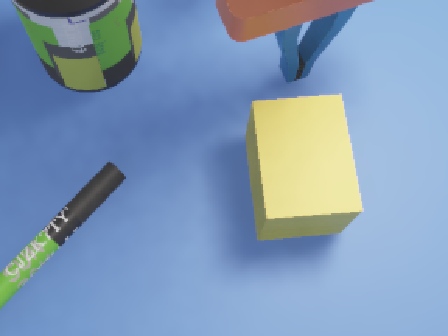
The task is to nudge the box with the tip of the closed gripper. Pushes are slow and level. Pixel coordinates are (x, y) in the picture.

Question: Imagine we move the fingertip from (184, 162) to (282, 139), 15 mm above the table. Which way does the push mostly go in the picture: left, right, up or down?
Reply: right

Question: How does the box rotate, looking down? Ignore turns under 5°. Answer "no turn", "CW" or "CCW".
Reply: CW
